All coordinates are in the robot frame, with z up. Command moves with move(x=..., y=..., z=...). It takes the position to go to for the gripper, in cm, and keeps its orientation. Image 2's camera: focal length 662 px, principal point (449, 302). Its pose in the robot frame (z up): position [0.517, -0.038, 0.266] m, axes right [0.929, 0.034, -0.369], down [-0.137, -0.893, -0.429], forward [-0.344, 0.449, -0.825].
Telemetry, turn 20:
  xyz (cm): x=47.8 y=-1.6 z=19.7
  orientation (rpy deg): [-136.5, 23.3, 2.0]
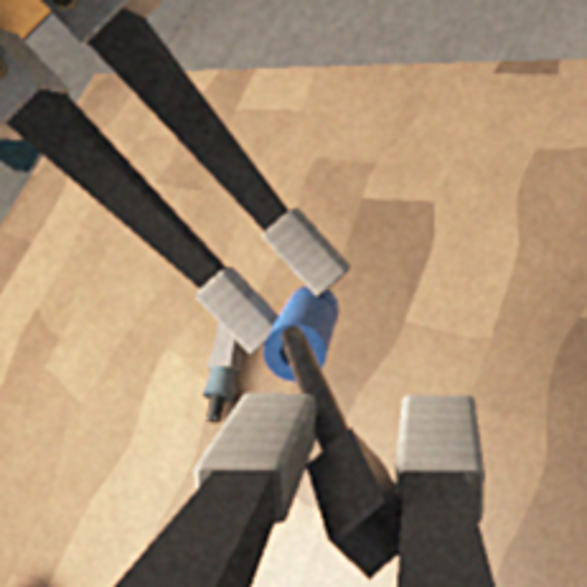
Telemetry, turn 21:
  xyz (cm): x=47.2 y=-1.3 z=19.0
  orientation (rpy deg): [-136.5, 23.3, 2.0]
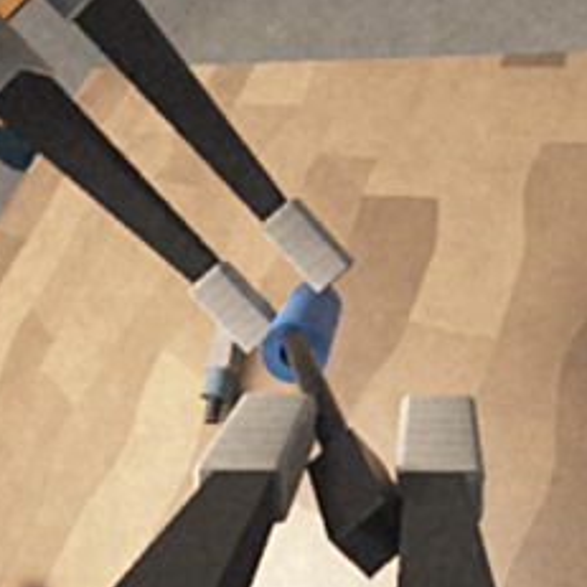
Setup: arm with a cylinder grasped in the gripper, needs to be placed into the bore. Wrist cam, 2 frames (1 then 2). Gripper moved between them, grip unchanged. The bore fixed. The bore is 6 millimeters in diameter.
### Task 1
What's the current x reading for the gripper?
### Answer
47.2 cm
